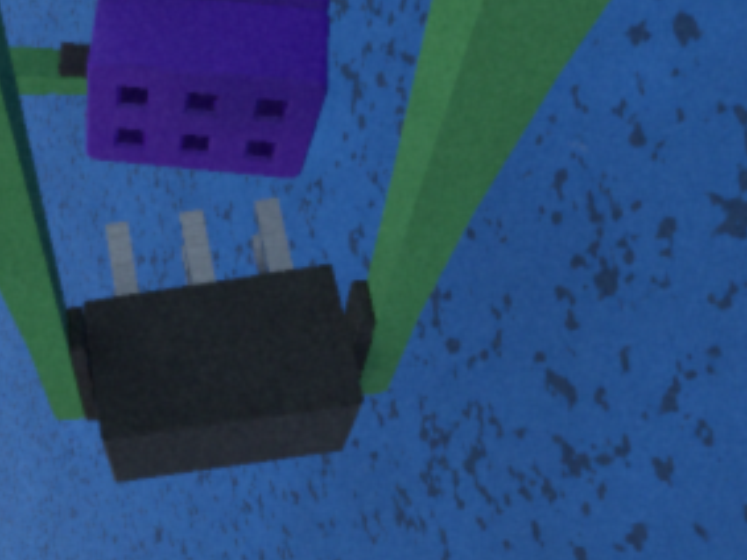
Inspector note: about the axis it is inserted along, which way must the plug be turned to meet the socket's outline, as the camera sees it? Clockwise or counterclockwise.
clockwise
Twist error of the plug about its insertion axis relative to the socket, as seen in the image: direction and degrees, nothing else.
counterclockwise 6°
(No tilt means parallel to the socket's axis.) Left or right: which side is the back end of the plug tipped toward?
Right
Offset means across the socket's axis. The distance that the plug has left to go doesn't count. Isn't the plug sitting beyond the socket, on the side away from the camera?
No
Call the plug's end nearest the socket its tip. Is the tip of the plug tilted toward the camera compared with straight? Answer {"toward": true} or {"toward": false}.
{"toward": true}
